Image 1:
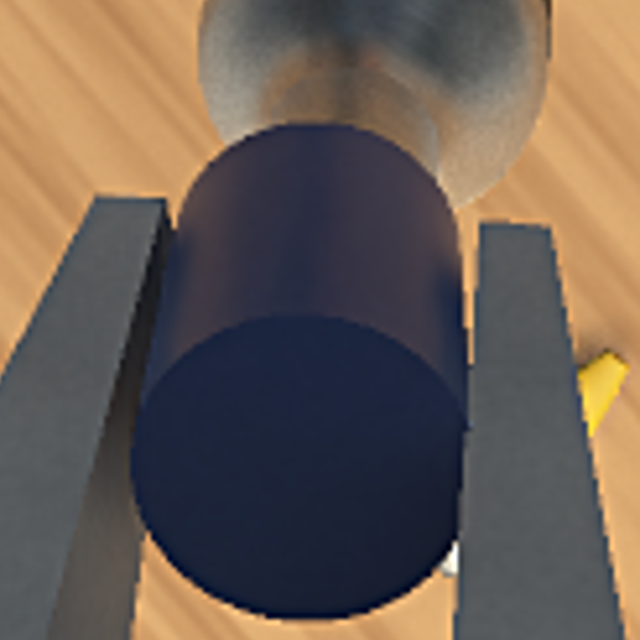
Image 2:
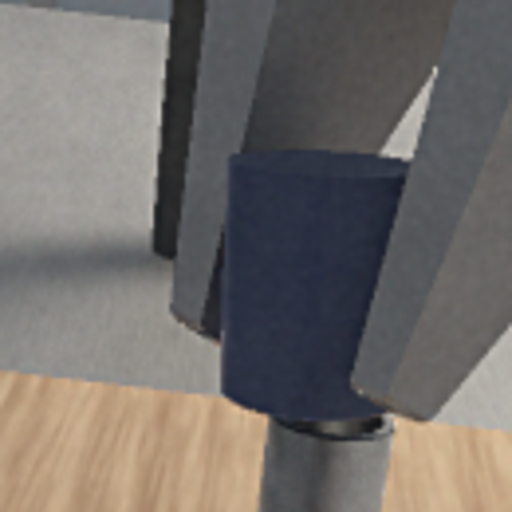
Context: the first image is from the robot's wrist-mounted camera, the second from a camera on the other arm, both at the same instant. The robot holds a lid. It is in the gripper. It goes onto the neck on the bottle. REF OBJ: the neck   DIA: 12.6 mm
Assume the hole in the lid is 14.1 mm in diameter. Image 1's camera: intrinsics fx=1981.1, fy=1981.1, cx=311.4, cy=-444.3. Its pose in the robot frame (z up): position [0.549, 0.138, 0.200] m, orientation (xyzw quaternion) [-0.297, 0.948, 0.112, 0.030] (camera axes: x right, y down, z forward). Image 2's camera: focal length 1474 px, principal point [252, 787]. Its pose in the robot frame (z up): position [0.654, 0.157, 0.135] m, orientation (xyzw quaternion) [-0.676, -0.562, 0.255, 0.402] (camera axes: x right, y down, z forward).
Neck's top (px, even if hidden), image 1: [322, 283]
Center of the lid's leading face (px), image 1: [316, 252]
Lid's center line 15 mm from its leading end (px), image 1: [307, 402]
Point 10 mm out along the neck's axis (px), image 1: [302, 378]
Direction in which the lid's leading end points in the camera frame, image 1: [0.04, -0.20, 0.98]
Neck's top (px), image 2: [332, 415]
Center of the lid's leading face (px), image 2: [312, 395]
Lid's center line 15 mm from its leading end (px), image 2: [322, 230]
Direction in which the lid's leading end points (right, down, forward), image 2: [-0.04, 0.87, 0.50]
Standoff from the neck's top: 2.7 mm
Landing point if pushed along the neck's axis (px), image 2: [308, 422]
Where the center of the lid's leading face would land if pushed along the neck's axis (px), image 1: [321, 229]
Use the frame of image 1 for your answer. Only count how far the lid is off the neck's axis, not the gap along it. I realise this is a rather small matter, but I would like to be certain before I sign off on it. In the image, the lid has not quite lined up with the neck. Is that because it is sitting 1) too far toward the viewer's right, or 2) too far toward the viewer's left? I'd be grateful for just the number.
2
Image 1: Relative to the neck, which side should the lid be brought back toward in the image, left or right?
Right
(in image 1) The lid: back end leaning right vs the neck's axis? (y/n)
Yes
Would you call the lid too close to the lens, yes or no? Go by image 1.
Yes
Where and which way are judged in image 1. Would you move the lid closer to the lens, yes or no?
No
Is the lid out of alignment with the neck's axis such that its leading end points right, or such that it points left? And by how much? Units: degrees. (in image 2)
4° right
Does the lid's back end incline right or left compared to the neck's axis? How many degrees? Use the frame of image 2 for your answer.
4° left
